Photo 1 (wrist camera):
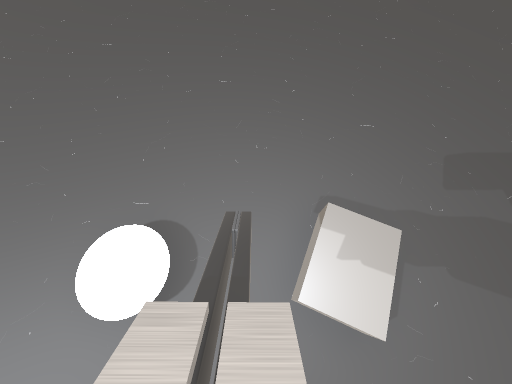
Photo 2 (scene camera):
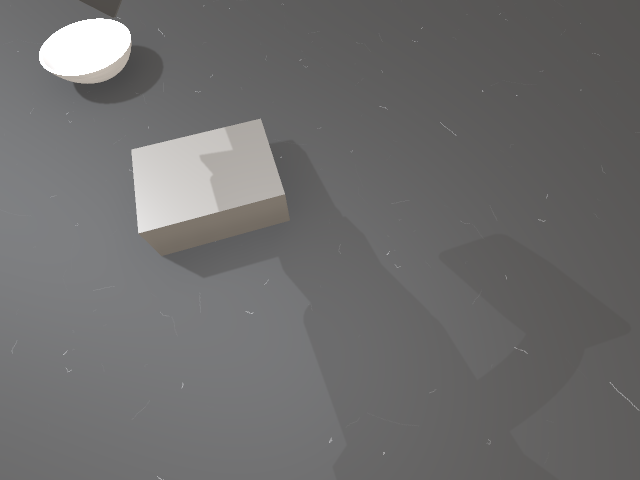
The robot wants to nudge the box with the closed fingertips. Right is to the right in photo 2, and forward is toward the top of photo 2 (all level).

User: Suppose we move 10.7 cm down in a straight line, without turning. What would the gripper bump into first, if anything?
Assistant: The table
